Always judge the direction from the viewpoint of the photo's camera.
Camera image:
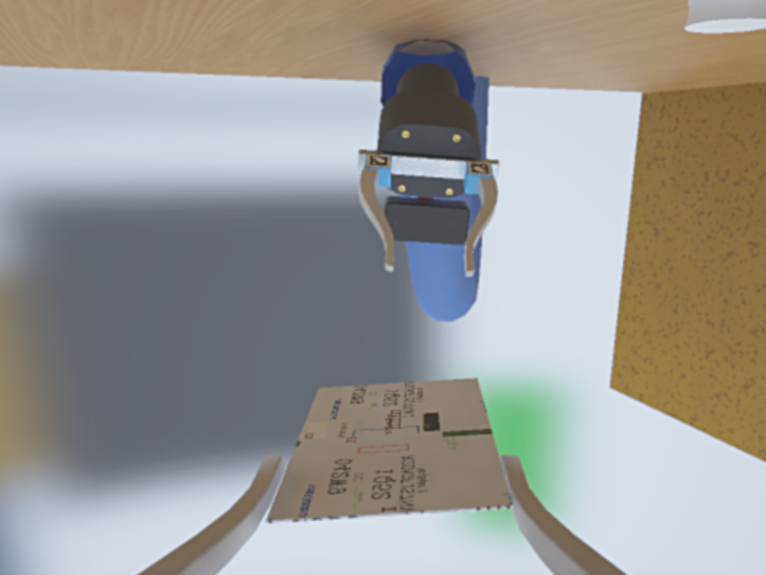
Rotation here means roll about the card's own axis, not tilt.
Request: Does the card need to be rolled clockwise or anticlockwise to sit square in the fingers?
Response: Clockwise

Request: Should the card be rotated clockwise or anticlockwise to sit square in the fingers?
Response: Clockwise
